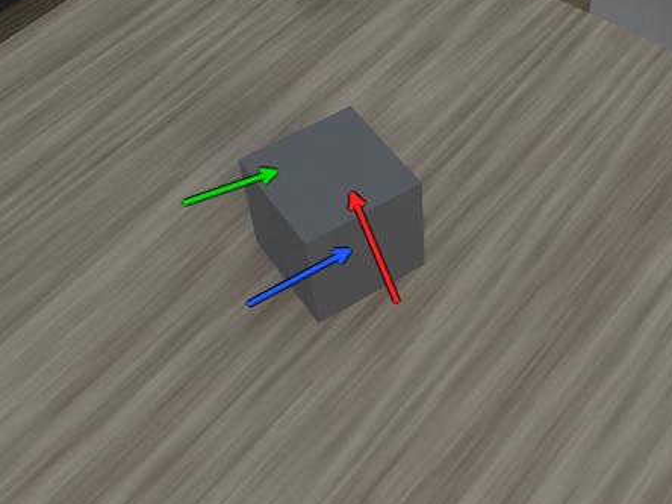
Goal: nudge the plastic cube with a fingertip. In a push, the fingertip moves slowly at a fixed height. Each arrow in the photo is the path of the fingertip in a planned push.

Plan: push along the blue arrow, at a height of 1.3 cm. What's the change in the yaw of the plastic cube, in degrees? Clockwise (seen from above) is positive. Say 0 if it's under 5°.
-33
